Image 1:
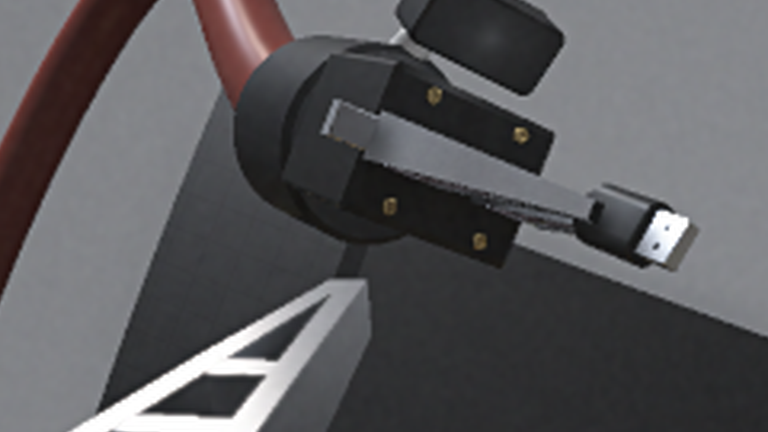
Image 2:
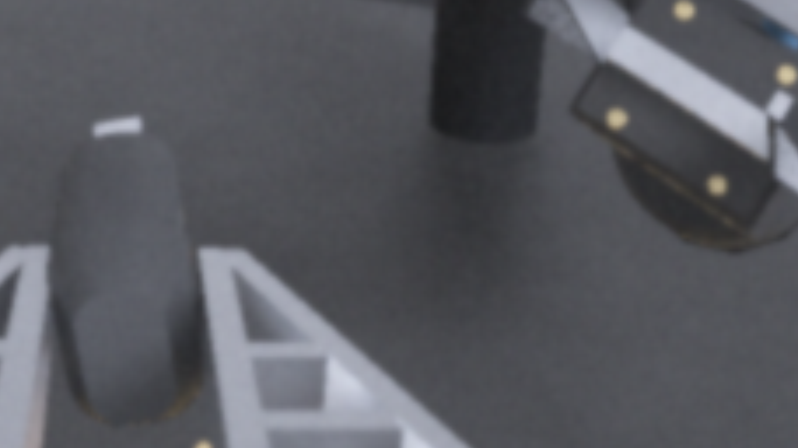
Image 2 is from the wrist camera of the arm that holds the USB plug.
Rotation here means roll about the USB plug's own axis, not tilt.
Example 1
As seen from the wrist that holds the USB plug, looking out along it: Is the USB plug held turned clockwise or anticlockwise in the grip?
anticlockwise
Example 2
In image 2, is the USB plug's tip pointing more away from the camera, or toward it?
away
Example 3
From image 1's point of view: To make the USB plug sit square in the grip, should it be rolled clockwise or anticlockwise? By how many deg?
11° anticlockwise
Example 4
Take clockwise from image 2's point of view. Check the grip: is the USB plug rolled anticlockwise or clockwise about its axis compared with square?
anticlockwise
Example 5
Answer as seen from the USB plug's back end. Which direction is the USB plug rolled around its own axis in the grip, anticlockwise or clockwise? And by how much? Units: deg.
11° anticlockwise
